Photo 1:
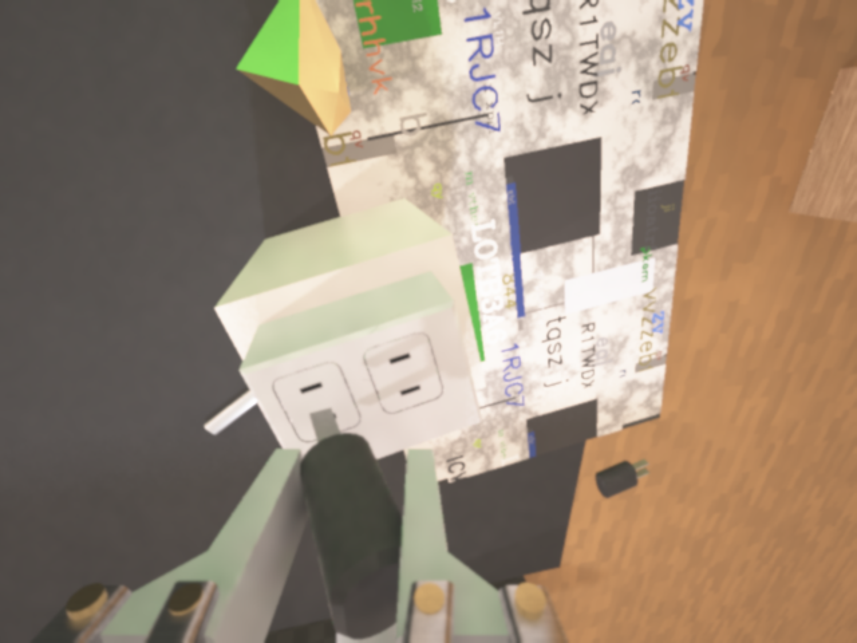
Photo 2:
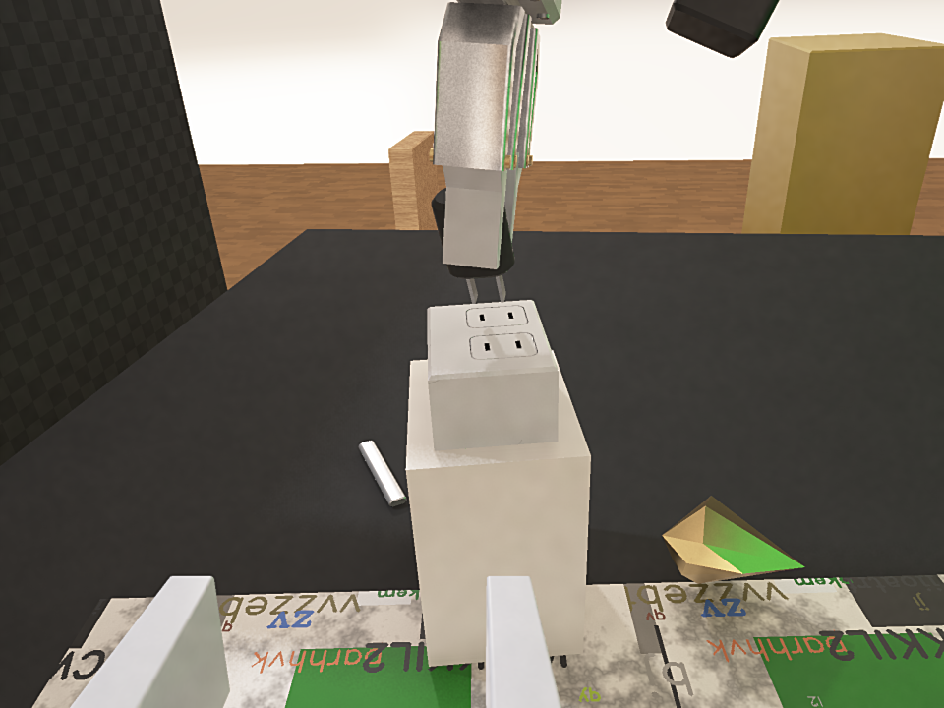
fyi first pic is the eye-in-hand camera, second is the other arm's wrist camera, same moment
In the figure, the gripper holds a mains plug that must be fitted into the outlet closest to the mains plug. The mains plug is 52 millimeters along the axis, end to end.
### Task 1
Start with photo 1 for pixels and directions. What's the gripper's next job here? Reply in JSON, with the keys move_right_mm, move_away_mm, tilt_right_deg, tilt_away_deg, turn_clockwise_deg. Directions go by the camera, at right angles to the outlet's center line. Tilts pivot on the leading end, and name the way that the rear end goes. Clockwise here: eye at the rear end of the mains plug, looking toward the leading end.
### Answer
{"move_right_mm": -1.4, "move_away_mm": -2.5, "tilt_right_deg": -14, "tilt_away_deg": -4, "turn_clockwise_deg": -15}
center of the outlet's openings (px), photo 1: (318, 403)
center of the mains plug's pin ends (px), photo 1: (322, 427)
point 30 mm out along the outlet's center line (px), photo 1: (314, 474)
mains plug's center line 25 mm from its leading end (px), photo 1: (344, 494)
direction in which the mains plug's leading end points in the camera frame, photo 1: [-0.43, -0.46, 0.78]
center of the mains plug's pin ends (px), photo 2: (489, 299)
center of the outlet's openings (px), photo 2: (496, 316)
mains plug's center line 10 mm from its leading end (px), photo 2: (485, 280)
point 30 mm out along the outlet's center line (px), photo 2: (494, 251)
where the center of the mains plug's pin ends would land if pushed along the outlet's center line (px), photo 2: (490, 317)
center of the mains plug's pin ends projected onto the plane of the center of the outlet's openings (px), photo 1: (322, 410)
